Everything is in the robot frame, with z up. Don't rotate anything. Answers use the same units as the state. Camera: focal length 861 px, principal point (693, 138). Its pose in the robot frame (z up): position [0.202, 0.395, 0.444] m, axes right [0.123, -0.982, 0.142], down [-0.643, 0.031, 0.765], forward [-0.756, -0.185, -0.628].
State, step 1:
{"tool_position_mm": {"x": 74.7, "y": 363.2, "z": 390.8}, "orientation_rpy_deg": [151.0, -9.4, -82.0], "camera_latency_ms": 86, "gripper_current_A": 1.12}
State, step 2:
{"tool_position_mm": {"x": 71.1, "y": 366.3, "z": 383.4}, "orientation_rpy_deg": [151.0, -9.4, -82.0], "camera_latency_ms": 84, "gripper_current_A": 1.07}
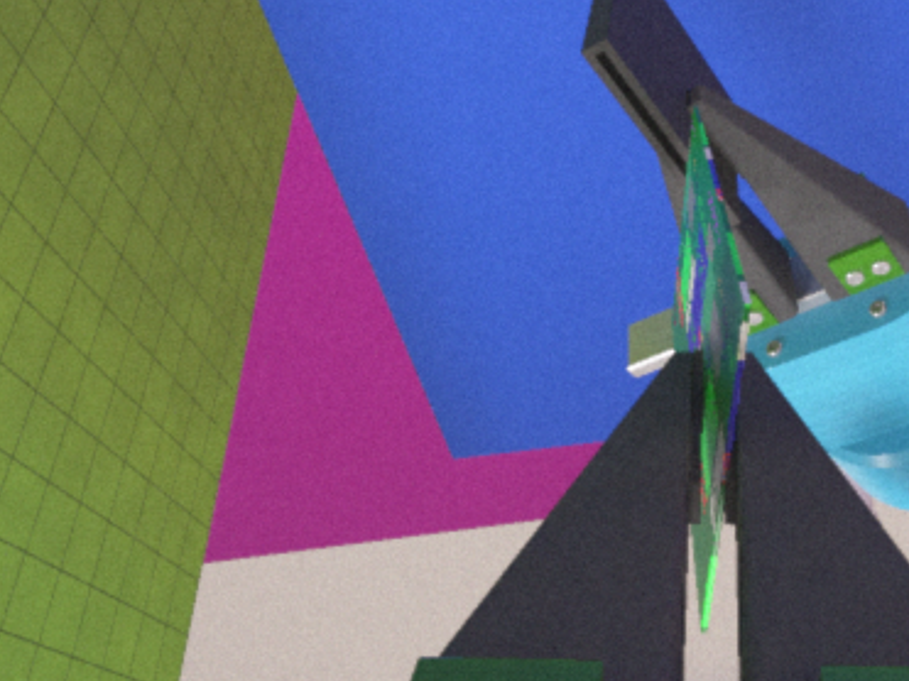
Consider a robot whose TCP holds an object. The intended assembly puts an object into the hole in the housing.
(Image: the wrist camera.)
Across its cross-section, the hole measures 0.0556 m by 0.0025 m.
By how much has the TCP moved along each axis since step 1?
{"x": -3.6, "y": 3.1, "z": -7.4}
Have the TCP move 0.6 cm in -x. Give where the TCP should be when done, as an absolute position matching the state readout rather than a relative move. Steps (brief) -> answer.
Now at {"x": 71.1, "y": 366.3, "z": 383.4}
Move by {"x": -6.0, "y": 0.0, "z": 0.0}
x: 71.1 - 6.0 = 65.1
y: 366.3 + 0.0 = 366.3
z: 383.4 + 0.0 = 383.4
=> {"x": 65.1, "y": 366.3, "z": 383.4}
